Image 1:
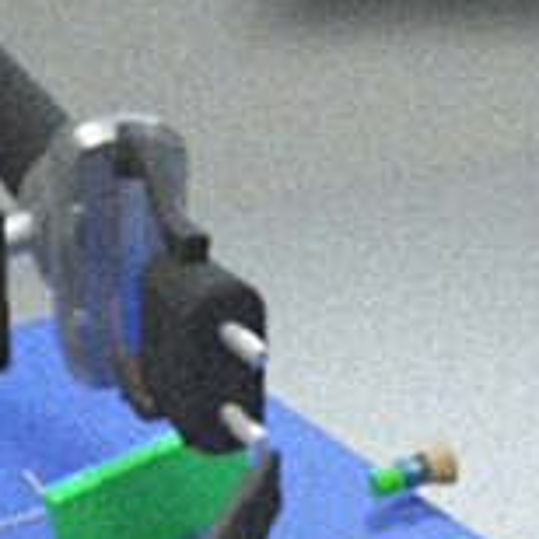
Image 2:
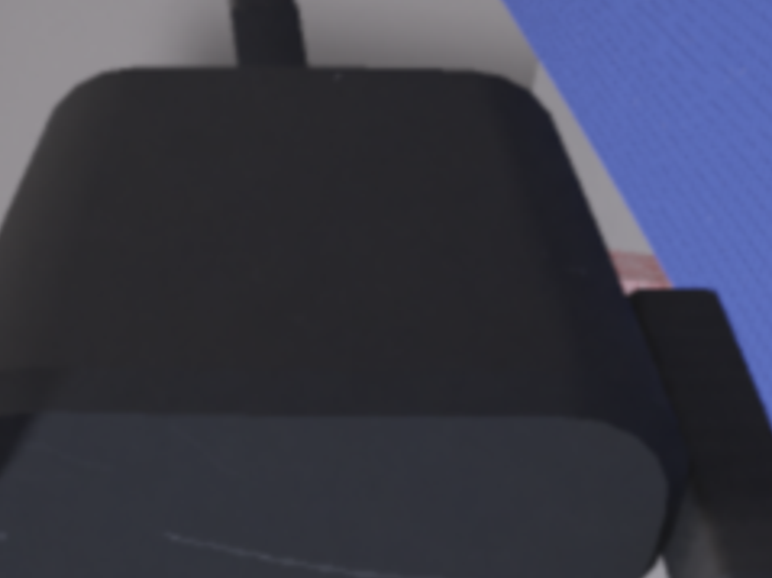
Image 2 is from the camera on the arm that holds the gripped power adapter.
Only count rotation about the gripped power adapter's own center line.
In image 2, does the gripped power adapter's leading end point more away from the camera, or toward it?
away
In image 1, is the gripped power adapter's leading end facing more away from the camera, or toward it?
toward
